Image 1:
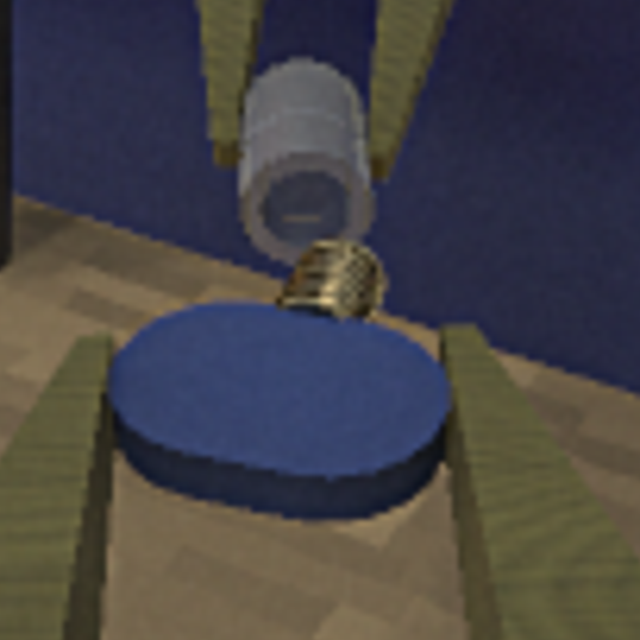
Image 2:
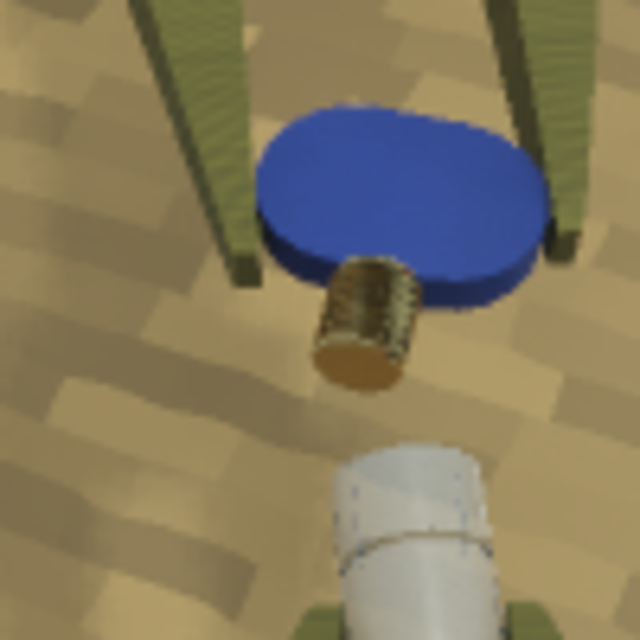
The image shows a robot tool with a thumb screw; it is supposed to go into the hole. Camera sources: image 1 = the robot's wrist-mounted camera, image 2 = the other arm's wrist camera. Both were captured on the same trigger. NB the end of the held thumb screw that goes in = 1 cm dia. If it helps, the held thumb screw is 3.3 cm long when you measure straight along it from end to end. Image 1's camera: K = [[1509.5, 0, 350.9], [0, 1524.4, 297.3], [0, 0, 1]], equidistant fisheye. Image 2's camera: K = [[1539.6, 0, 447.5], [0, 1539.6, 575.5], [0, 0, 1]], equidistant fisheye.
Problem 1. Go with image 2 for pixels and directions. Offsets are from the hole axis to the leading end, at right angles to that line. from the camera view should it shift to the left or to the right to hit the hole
to the right
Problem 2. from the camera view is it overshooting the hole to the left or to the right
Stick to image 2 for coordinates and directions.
to the left
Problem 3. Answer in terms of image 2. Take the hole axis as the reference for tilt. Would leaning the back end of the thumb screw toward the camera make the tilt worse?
No
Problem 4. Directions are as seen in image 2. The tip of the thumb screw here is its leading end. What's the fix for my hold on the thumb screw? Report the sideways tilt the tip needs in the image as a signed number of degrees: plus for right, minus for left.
18°
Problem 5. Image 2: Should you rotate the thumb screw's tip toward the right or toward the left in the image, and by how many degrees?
Toward the right, 18°
